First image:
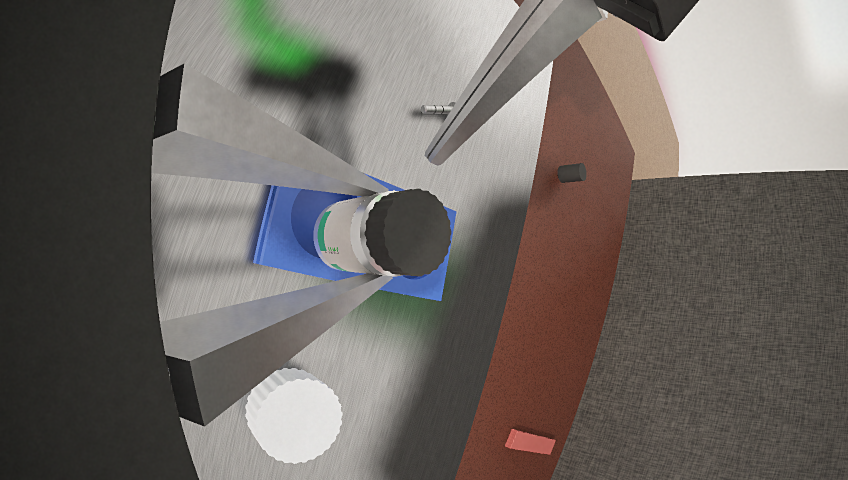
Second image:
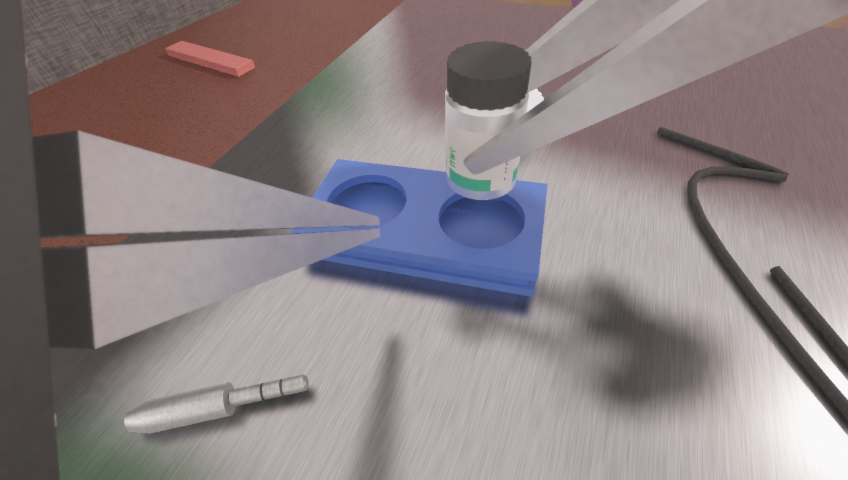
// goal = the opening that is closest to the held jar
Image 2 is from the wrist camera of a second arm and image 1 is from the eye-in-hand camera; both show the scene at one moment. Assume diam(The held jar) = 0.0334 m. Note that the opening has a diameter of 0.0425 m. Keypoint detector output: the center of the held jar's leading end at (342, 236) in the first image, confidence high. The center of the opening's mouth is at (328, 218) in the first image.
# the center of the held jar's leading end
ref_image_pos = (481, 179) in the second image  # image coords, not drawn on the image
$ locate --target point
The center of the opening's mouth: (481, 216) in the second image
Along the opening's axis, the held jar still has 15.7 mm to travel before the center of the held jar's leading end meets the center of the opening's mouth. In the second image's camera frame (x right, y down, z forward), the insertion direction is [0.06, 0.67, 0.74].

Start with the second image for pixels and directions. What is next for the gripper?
Shift the held jar 9 mm nearer to the camera. Then slide it straight in.
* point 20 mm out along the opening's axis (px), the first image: (347, 216)
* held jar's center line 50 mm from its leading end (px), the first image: (405, 233)
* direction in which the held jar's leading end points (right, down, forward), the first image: [-0.66, 0.00, 0.75]
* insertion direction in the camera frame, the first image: [-0.66, -0.01, 0.75]
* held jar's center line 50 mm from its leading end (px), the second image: (487, 80)
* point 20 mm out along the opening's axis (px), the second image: (483, 185)
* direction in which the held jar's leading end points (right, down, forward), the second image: [0.05, 0.66, 0.75]
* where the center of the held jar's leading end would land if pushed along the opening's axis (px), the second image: (479, 203)
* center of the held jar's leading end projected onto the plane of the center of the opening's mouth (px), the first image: (328, 236)
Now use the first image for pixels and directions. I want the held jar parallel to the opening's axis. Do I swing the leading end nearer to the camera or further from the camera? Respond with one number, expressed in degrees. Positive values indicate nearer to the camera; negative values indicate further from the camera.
0
